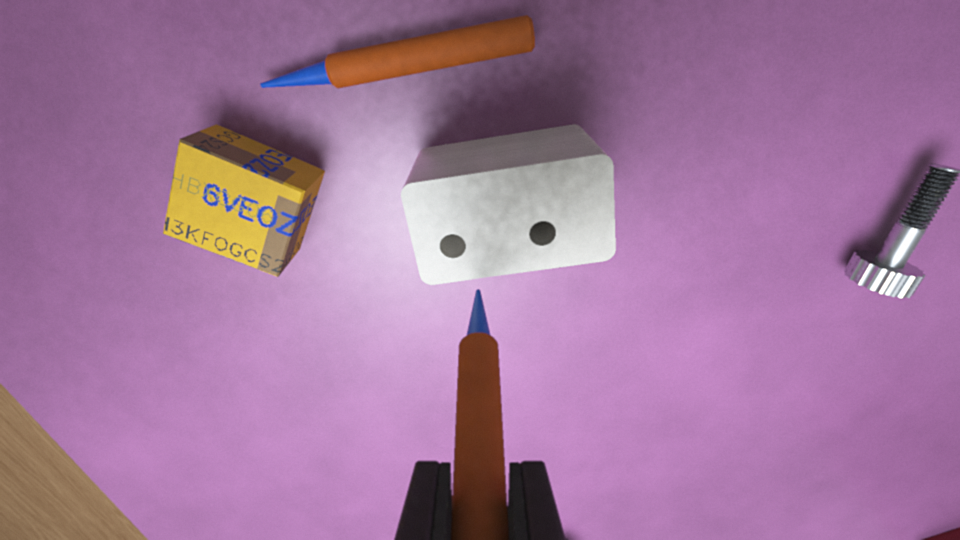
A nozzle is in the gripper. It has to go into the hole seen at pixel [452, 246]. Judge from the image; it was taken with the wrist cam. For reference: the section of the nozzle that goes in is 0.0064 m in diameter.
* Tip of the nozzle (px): (478, 291)
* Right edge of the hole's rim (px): (465, 247)
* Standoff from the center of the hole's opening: 2.9 mm
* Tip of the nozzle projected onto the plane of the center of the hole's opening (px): (478, 285)

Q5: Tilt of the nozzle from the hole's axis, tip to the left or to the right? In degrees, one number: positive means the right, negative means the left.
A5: -1

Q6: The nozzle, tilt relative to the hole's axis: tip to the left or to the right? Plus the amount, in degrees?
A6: Left, 1°

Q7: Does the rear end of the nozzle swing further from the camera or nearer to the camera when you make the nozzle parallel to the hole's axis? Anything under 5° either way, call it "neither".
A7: Nearer

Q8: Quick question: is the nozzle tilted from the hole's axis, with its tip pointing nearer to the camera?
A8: Yes

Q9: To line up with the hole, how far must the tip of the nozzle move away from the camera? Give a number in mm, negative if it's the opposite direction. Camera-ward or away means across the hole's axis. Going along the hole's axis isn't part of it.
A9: -11.2

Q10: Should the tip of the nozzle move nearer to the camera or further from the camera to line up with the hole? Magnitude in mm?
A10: Nearer, 11.2 mm
